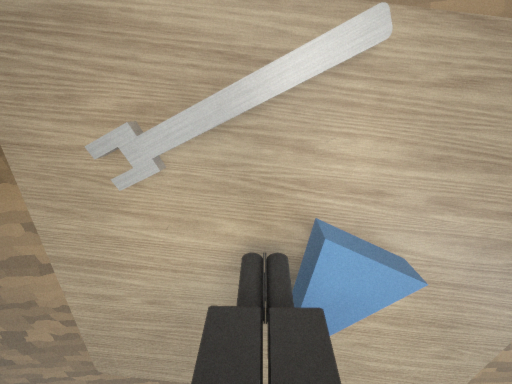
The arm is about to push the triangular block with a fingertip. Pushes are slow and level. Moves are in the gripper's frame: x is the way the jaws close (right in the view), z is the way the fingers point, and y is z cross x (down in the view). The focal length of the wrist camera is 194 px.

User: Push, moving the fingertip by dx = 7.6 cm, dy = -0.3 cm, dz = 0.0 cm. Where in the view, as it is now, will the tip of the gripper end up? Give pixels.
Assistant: [386, 258]

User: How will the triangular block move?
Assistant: It slides, and turns clockwise by about 50° (seen from above).
